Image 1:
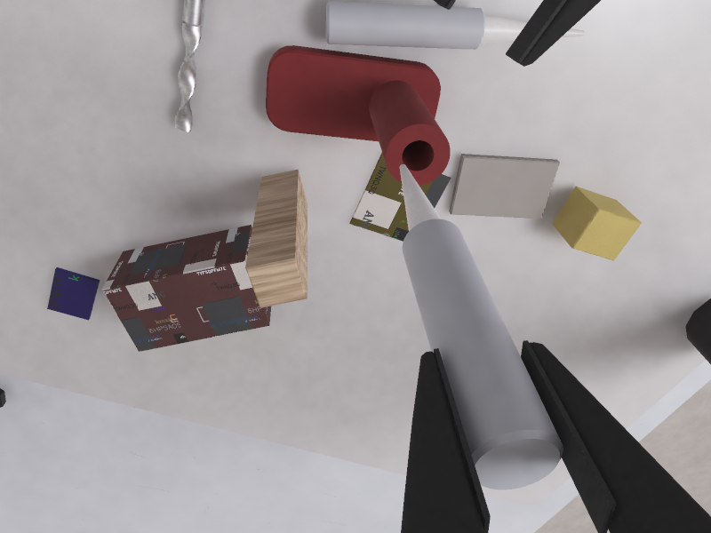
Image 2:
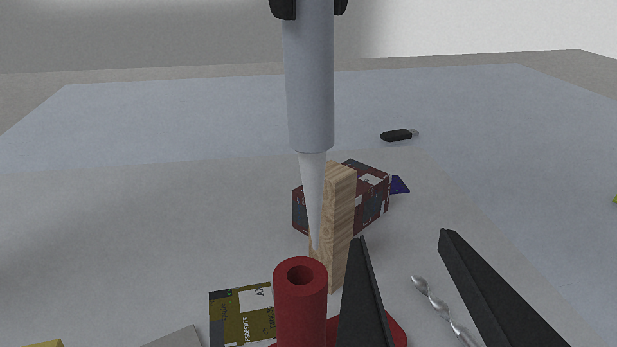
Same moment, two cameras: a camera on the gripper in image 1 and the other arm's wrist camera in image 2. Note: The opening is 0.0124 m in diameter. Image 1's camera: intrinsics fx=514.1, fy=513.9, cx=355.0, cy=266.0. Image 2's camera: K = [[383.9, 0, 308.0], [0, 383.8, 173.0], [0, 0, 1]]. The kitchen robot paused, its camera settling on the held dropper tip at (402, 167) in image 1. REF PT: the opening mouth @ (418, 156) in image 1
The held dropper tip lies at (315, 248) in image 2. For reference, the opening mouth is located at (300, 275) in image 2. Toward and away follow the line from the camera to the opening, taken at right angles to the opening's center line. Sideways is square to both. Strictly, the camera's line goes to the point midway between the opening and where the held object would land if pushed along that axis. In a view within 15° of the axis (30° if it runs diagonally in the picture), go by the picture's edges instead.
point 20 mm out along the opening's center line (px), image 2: (299, 240)

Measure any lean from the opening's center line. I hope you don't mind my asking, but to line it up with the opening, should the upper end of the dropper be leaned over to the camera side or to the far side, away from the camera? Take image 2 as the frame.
Camera side

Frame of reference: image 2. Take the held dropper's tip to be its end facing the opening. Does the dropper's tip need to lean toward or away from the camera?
It needs to lean away from the camera.
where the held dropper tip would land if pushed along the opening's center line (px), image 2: (315, 268)
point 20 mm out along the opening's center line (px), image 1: (428, 177)
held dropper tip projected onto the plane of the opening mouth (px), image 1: (397, 154)
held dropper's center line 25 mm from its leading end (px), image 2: (313, 200)
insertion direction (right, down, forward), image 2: [0.00, 0.87, 0.49]

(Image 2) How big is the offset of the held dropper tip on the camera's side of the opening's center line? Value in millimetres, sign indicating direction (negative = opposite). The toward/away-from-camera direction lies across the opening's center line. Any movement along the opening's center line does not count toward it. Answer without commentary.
-3.9

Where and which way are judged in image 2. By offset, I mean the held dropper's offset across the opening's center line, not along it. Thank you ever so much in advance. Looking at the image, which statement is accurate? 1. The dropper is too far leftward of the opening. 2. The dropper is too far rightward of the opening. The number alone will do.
2

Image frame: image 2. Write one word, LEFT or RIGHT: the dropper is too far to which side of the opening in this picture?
RIGHT
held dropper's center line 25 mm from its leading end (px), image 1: (415, 200)
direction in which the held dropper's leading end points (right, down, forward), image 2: [0.04, 0.88, 0.47]

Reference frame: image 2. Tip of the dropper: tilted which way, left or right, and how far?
2° to the right

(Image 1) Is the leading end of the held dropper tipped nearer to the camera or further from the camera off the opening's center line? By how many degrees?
3° nearer

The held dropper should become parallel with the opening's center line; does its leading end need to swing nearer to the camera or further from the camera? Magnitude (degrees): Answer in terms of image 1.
3° further
